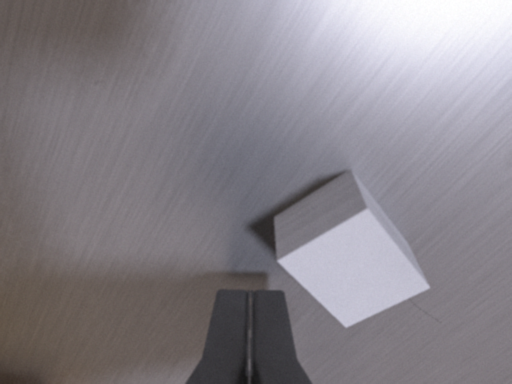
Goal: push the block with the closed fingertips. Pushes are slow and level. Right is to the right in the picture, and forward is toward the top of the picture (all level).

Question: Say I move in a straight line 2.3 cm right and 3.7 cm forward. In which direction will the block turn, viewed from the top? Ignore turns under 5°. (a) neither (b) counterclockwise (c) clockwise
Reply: c

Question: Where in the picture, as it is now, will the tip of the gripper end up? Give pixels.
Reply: [336, 211]
